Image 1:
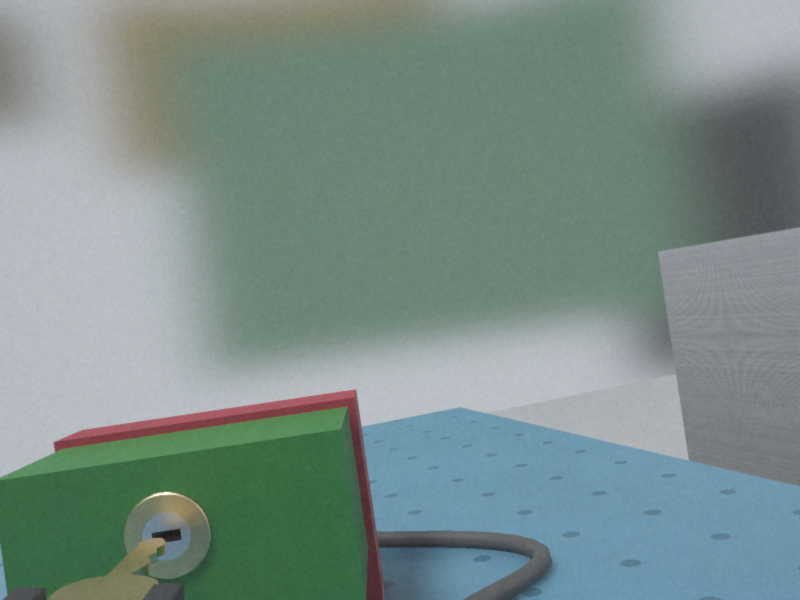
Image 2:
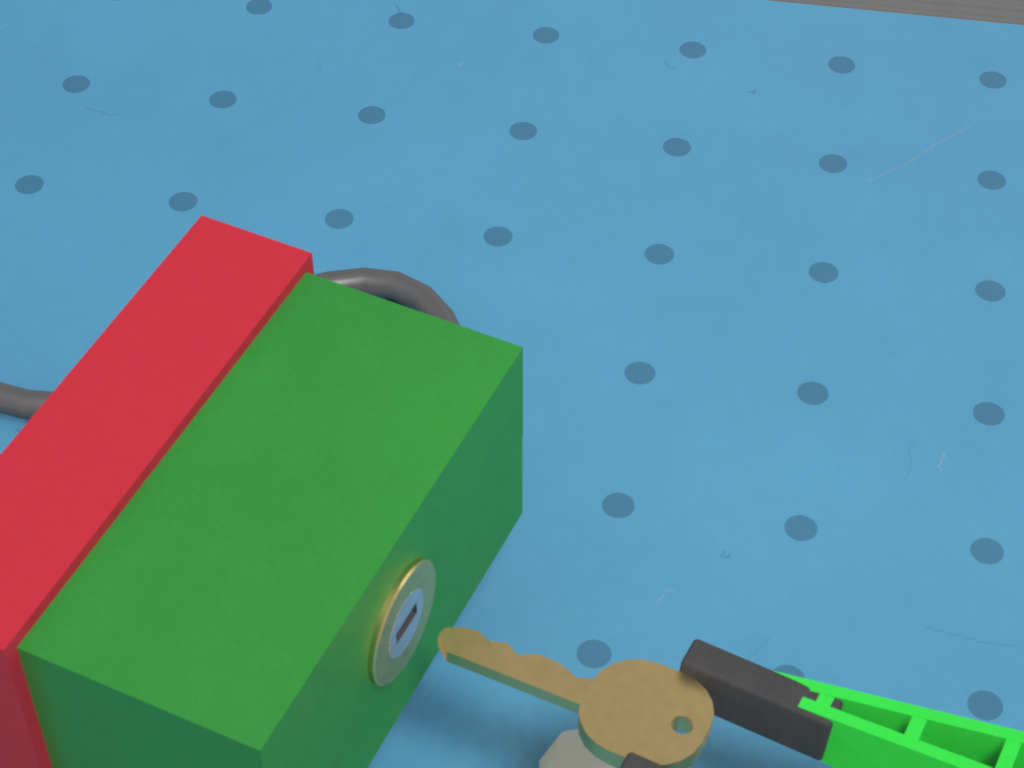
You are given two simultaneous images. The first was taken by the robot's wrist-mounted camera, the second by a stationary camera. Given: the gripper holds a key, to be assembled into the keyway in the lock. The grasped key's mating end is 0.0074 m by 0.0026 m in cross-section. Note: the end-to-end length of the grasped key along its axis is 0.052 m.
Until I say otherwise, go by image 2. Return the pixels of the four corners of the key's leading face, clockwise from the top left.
[443, 627], [443, 637], [437, 645], [438, 636]

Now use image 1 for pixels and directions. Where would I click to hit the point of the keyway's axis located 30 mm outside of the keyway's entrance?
[131, 575]

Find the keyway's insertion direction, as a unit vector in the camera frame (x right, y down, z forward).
[-0.03, 0.01, 1.00]

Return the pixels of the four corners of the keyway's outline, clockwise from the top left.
[151, 532], [180, 528], [181, 539], [153, 544]

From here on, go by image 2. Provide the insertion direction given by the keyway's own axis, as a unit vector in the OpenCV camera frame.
[-0.90, -0.32, 0.29]

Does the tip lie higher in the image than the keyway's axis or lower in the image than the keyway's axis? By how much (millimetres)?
higher, 0.1 mm

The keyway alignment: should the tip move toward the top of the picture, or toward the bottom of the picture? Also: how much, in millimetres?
down, 0.1 mm

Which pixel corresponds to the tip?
[440, 636]

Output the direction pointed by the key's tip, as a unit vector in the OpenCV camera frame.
[-0.90, -0.32, 0.29]

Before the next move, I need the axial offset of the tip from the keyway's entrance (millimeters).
7.2 mm

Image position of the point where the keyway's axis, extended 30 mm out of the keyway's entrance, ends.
[555, 682]

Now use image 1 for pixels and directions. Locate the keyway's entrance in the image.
[166, 536]

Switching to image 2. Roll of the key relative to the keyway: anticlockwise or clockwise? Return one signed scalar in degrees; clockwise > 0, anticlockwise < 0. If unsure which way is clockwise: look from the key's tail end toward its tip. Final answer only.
7

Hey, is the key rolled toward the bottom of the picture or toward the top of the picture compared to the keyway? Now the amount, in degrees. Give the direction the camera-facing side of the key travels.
up, 7 degrees

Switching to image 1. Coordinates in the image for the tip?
[157, 542]

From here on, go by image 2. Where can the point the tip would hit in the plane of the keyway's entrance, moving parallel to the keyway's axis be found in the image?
[405, 622]

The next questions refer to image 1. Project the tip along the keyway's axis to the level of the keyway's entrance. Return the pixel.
[165, 534]

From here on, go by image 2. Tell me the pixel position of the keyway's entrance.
[406, 623]
